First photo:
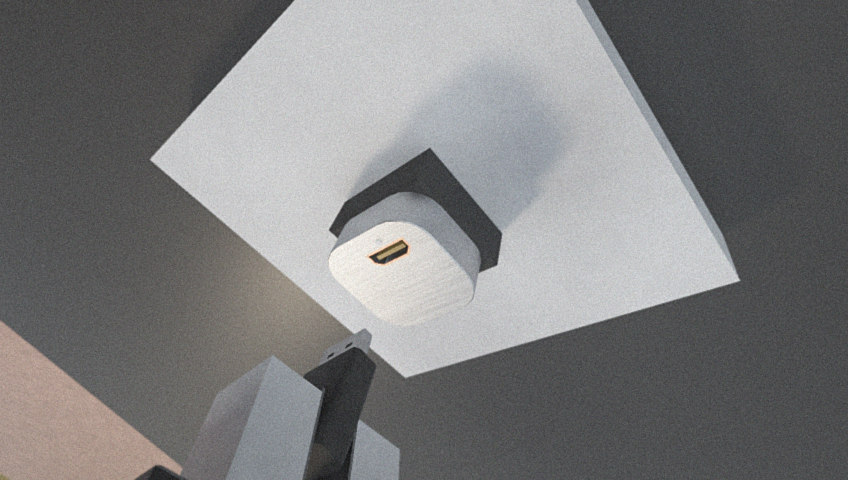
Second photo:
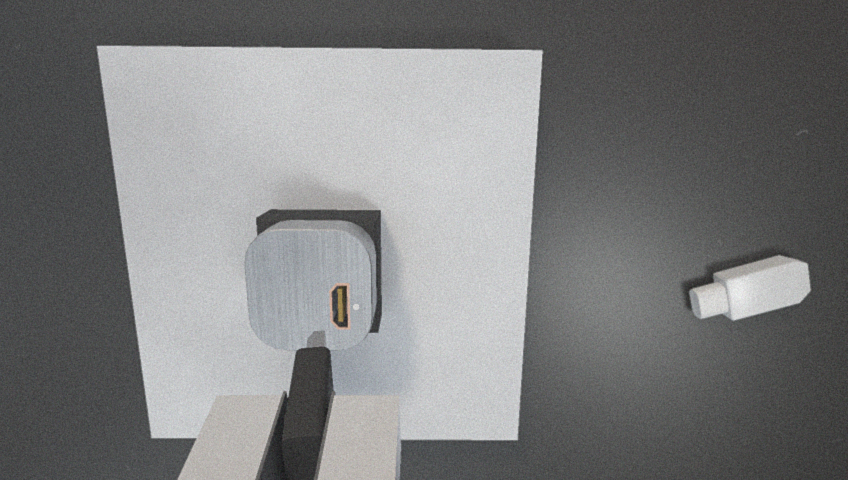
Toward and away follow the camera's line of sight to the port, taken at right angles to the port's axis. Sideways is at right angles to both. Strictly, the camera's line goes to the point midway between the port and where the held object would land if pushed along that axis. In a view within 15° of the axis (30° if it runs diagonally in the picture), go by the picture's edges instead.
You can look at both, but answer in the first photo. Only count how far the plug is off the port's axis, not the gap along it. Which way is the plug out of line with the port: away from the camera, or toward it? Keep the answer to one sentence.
It is out of line away from the camera.
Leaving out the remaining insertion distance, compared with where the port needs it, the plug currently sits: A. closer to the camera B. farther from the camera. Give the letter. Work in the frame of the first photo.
B
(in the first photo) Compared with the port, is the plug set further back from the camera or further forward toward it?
Further back
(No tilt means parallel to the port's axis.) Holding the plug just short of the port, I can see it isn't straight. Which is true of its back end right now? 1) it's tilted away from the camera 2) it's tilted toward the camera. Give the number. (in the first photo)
2
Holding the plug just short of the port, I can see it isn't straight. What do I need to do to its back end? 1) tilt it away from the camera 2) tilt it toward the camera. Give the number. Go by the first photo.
1
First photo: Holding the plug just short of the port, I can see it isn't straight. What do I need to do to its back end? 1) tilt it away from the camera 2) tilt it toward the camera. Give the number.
1
